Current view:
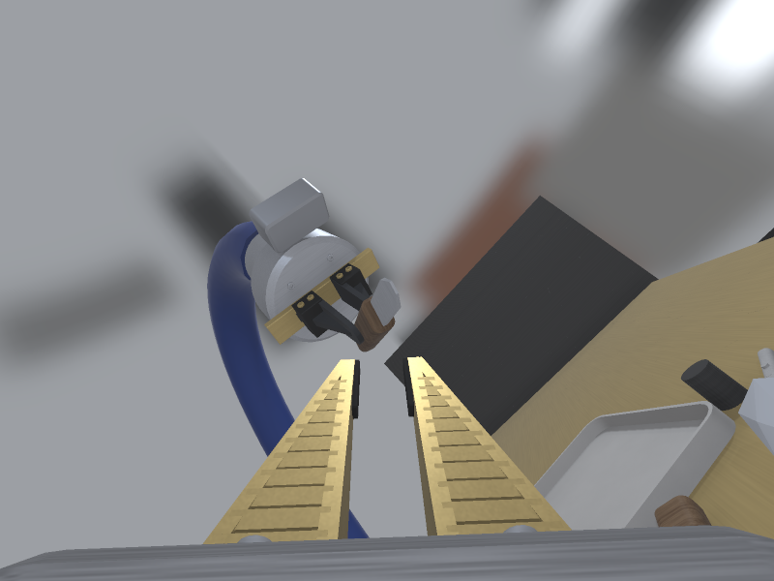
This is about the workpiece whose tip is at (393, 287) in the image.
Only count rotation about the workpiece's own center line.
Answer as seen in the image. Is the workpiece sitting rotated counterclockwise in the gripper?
no
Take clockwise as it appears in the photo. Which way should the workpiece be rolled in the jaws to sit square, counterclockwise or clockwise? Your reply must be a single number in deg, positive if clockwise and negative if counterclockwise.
-13
